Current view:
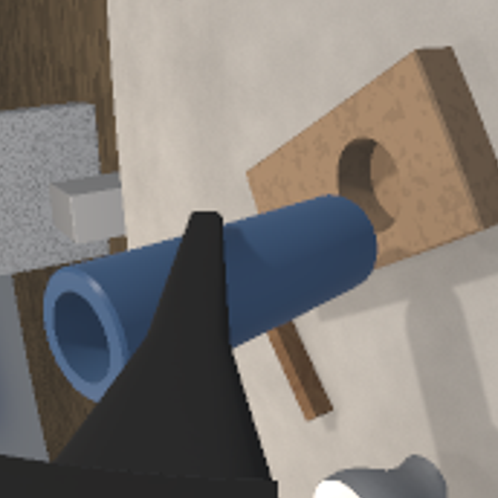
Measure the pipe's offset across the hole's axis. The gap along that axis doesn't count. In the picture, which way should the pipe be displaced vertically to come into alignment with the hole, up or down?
Up
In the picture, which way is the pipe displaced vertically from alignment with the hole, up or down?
Down
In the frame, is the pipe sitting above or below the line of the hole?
Below
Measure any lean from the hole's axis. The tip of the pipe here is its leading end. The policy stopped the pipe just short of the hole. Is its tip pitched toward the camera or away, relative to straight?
Its tip is pitched away from the camera.
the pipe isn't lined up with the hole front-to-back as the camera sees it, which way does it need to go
back, away from the camera
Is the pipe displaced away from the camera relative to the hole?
No
